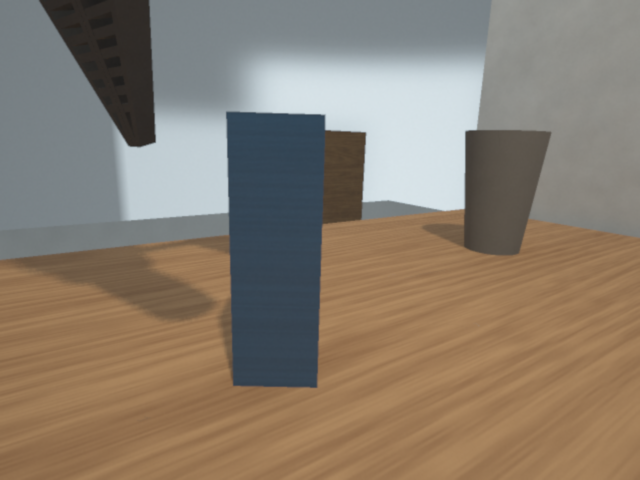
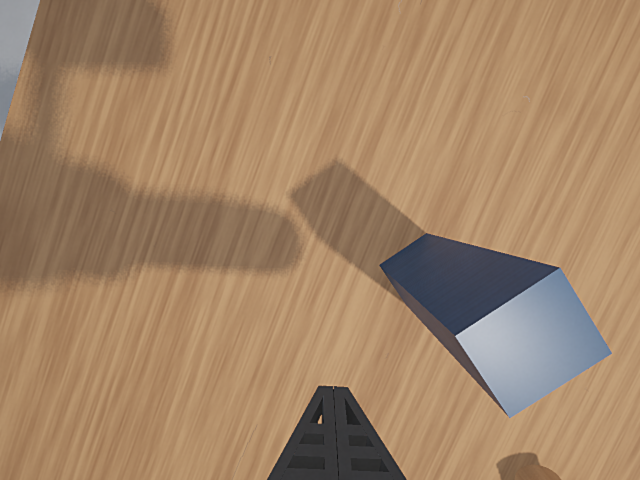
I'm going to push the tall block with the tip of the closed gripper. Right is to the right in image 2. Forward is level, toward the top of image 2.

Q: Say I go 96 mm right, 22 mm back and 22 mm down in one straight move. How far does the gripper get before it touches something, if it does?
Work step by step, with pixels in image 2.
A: Path of the gripper's tip: [332, 394] to [562, 409]
Height above the table: 96 mm to 73 mm
Nothing is in the way.
Answer: All the way
